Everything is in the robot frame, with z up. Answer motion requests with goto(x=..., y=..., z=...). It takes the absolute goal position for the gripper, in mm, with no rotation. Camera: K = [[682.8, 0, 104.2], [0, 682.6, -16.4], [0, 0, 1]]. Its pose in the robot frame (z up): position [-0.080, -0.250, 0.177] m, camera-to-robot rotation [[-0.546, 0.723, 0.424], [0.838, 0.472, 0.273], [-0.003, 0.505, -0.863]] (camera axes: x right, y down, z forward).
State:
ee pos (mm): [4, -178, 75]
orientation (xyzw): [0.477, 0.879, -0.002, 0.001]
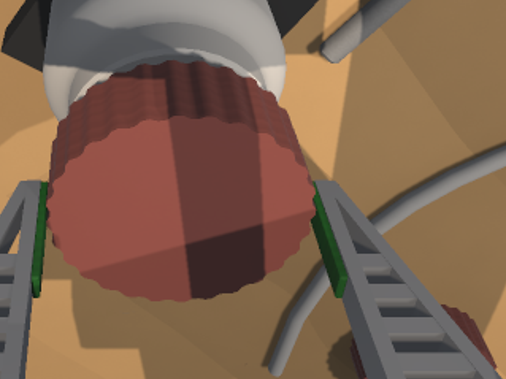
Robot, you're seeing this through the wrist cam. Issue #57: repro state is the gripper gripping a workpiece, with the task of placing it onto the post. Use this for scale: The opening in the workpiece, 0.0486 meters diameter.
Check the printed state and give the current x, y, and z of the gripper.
[4, -178, 75]
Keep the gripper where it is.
goto(x=4, y=-178, z=75)
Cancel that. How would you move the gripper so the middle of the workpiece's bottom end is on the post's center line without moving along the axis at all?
goto(x=4, y=-178, z=75)
